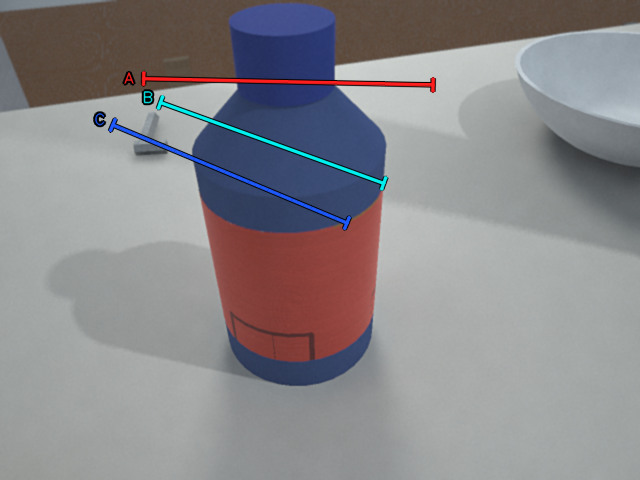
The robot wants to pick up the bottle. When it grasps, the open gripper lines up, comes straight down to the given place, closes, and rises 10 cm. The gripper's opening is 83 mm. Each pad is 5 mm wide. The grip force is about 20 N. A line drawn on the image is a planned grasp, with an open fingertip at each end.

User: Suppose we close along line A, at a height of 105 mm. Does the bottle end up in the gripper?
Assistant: Yes.
